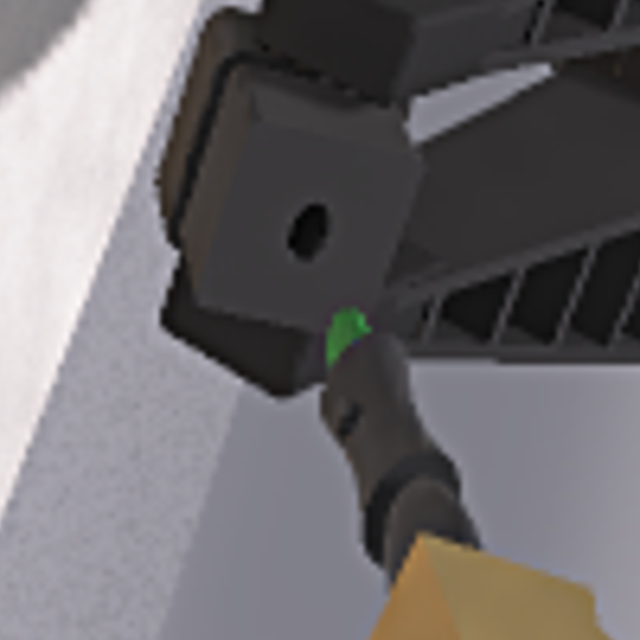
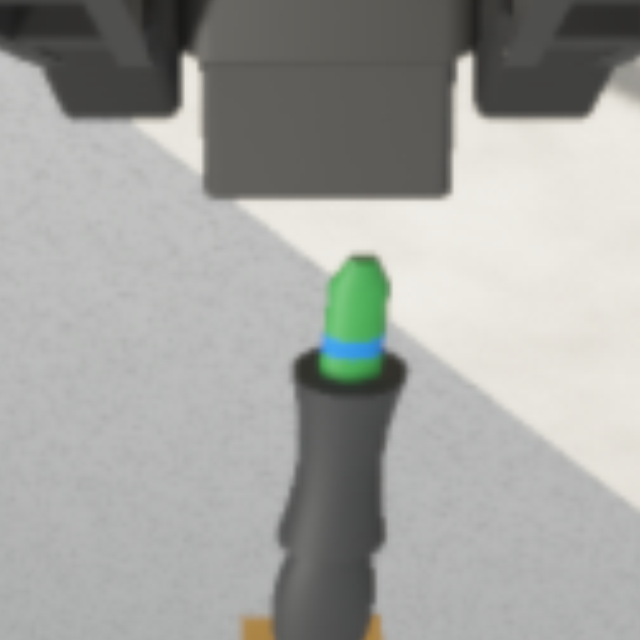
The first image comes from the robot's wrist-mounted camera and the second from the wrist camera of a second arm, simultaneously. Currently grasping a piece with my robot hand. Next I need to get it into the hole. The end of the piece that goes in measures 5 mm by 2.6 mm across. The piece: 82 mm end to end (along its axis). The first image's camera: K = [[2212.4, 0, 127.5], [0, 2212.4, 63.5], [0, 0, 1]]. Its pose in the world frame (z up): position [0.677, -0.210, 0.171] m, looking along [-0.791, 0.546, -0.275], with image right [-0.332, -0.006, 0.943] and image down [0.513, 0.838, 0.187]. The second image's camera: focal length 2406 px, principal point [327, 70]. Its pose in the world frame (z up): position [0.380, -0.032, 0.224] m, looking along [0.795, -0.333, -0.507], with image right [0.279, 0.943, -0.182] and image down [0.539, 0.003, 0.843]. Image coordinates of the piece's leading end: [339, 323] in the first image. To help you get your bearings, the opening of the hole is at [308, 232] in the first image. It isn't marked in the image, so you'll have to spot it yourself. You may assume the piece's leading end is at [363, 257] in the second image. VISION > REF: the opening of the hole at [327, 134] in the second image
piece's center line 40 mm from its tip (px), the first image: [435, 573]
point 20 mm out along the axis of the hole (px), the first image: [346, 347]
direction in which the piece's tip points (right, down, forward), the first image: [-0.07, -0.30, 0.95]
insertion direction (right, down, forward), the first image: [-0.07, -0.38, 0.92]
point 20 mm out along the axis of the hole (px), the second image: [327, 333]
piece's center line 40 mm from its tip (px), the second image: [323, 601]
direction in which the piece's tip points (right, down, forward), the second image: [0.08, -0.80, -0.60]
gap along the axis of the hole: 0.0105 m
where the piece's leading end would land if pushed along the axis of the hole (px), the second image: [364, 150]
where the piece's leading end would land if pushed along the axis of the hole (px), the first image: [320, 265]
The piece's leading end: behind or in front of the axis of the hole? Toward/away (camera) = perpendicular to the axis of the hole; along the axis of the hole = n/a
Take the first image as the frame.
behind
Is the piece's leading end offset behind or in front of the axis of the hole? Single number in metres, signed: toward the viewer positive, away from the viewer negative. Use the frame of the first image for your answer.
-0.0034
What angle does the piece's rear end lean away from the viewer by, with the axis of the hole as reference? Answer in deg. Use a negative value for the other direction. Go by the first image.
-5
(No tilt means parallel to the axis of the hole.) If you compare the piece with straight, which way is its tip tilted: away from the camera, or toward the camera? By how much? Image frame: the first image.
Away from the camera, 5 degrees
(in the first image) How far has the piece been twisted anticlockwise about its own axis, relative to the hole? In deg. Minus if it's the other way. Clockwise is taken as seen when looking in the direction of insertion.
-6
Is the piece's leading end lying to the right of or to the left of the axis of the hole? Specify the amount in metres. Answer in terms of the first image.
right, 0.0001 m
